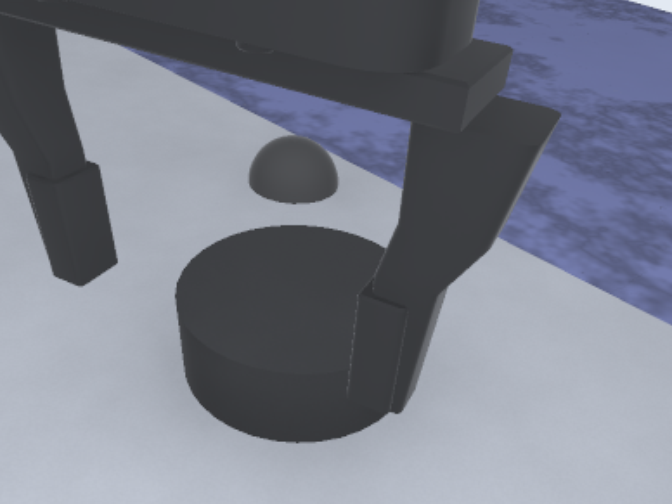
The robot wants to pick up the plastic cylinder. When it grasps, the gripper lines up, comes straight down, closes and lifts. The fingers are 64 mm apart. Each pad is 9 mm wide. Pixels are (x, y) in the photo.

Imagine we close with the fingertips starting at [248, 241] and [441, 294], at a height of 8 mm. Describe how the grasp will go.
A finger catches its edge, and pushes it aside.
